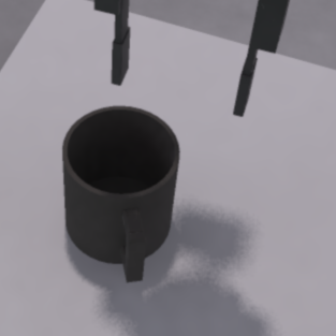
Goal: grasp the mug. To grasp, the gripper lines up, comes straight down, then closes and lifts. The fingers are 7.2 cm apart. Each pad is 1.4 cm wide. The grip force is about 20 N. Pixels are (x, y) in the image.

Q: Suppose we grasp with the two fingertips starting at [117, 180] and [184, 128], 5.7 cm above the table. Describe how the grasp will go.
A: It's held firmly, and lifts cleanly.
